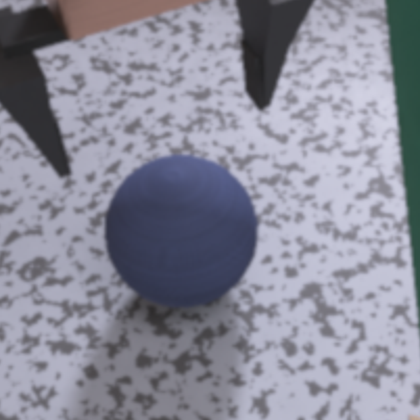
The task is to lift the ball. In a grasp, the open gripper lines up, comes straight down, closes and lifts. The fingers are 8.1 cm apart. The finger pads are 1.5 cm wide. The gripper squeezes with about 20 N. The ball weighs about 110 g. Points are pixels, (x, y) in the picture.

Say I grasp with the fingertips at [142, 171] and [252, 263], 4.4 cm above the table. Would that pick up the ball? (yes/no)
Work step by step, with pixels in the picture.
Way in: clear.
The fingers overlap it by 2.7 cm from their tips.
Width at the pads: 6.7 cm
Once gripped, the pads press on it about 10° from head-on.
Weight: about 110 g
Center of mass: [182, 231], 0.6 cm horizontally from the middle of where it's gripped
The pads can hold that.
Answer: yes
